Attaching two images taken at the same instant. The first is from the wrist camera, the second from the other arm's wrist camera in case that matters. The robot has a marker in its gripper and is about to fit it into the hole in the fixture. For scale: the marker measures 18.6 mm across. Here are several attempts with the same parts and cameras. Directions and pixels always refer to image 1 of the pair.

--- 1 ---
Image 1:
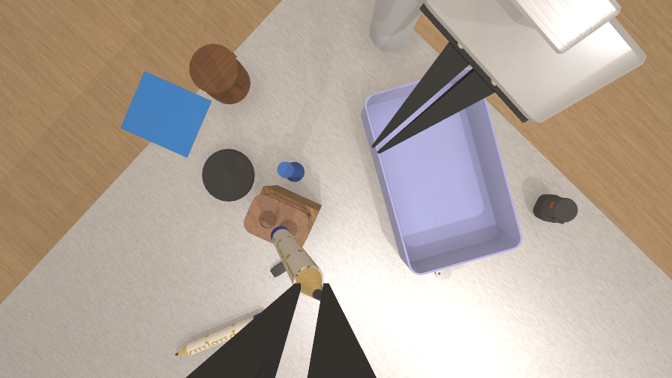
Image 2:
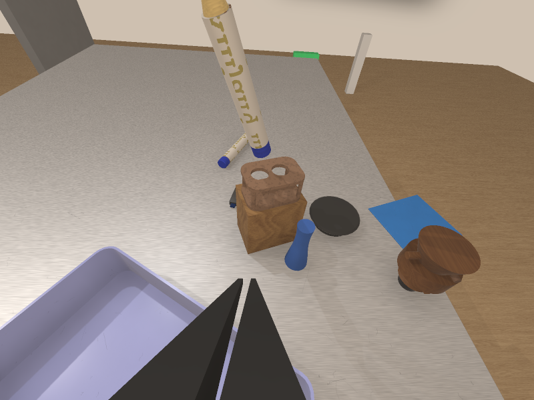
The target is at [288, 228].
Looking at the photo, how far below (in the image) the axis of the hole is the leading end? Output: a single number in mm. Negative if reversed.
2

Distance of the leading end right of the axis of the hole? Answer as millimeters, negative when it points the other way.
-4
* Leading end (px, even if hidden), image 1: [280, 235]
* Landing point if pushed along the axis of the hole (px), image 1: [284, 230]
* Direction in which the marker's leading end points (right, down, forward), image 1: [-0.33, -0.07, 0.94]

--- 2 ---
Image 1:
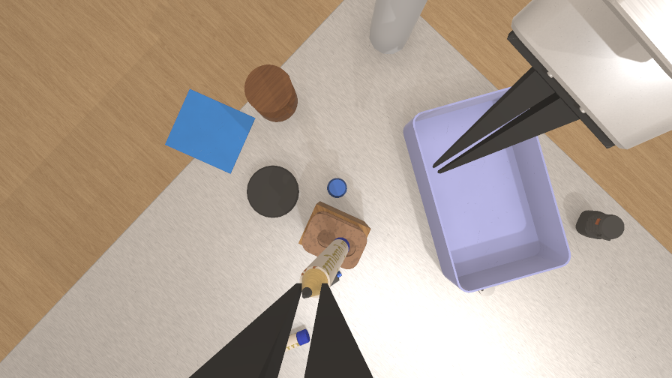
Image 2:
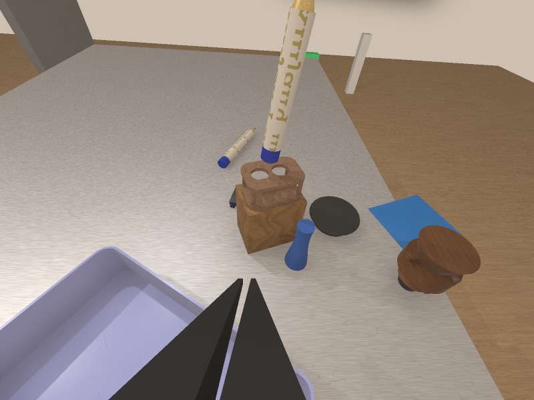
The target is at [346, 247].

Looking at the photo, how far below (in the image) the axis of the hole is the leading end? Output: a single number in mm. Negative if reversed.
-6

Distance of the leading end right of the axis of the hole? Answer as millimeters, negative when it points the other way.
-7
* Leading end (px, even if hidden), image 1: [340, 246]
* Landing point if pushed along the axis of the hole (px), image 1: [340, 242]
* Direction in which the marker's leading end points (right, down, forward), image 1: [0.14, 0.03, 0.99]

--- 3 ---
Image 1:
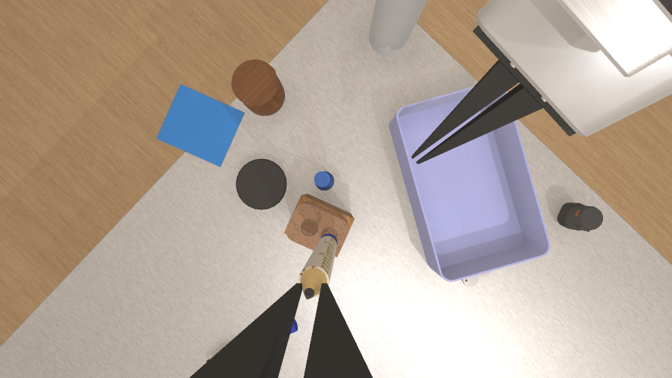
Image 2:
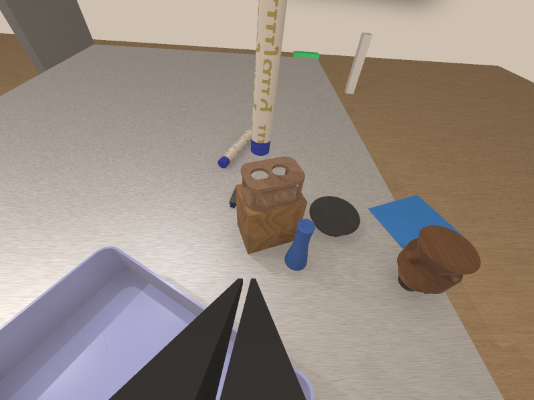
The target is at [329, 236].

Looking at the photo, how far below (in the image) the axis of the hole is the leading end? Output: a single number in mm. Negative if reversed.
2

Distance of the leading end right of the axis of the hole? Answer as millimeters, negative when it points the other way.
0
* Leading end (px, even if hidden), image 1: [328, 242]
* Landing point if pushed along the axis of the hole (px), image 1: [329, 237]
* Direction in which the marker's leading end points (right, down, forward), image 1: [0.05, 0.00, 1.00]

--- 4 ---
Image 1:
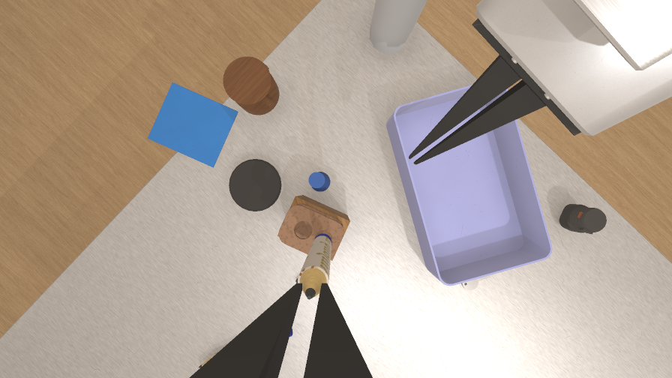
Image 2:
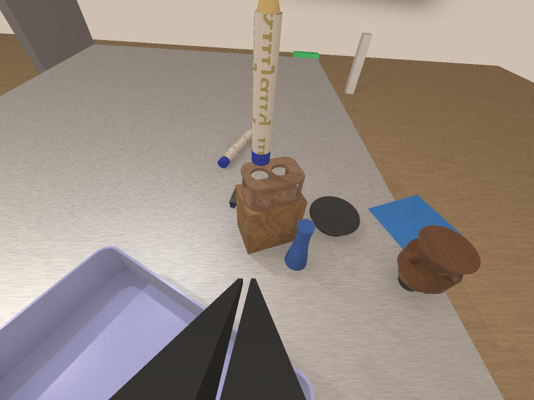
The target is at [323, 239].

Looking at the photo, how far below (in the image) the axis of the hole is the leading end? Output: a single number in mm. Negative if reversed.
0

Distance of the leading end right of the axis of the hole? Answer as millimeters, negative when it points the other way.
0
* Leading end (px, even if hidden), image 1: [322, 242]
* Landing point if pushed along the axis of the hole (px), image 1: [323, 239]
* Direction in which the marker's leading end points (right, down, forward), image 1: [0.00, 0.00, 1.00]

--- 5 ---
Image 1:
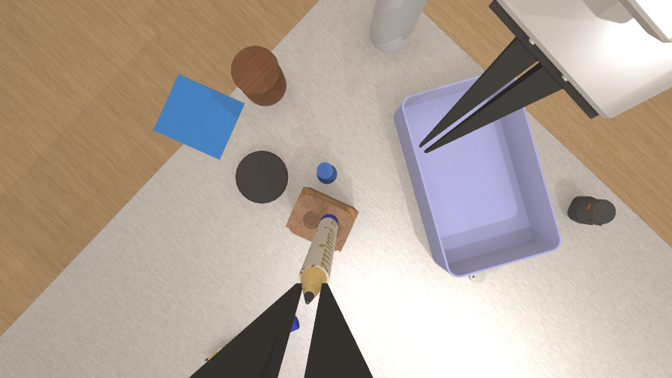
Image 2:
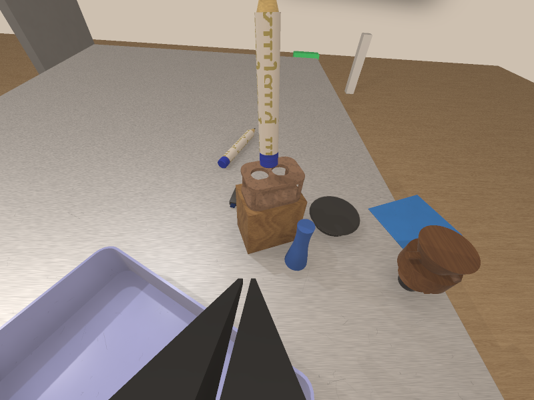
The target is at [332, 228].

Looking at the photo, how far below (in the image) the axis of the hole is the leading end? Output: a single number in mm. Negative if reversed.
-9

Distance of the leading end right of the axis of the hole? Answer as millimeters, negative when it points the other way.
-3
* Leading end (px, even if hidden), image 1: [329, 222]
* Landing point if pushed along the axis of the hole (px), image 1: [329, 220]
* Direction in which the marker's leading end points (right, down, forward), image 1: [0.05, -0.16, 0.99]
